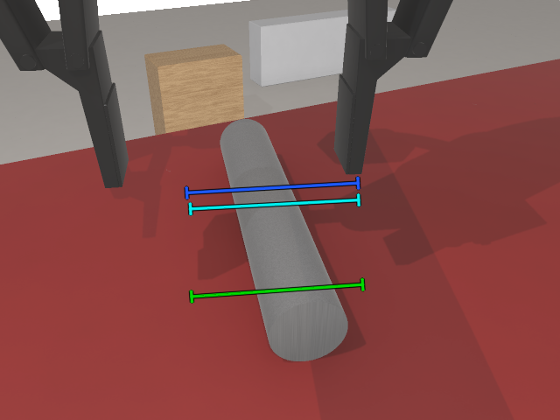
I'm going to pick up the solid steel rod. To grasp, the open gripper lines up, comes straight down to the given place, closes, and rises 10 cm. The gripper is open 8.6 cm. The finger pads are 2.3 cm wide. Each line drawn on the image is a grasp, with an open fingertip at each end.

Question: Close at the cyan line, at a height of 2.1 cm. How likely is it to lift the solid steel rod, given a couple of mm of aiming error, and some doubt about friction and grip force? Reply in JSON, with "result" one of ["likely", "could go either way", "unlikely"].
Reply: {"result": "unlikely"}
